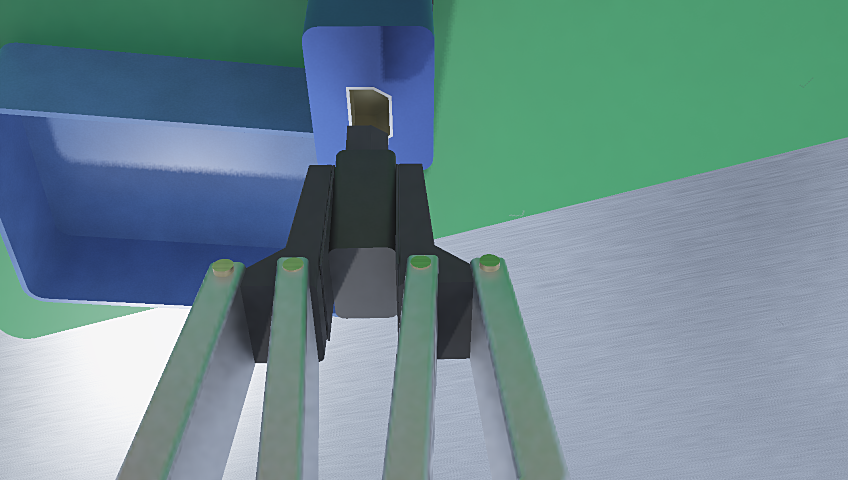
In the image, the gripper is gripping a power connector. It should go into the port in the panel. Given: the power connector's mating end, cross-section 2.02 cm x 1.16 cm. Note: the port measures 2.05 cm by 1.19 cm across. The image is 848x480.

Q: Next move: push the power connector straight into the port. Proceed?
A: Yes. It's lined up and straight, so slide it straight in.
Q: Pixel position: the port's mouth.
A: (370, 116)
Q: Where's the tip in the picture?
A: (369, 152)
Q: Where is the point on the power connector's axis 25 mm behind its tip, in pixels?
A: (367, 209)
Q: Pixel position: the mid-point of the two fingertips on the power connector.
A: (367, 200)
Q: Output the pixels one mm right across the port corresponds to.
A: 3.2
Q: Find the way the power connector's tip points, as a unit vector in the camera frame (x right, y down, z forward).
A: [-0.04, -0.72, 0.69]
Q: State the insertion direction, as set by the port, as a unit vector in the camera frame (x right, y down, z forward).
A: [-0.04, -0.72, 0.69]
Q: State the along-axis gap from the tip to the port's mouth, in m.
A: 0.017
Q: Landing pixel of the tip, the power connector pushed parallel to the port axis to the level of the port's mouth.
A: (370, 117)
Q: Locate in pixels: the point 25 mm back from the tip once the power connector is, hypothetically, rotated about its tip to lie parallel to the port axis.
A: (367, 209)
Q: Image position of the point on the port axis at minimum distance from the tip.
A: (369, 152)
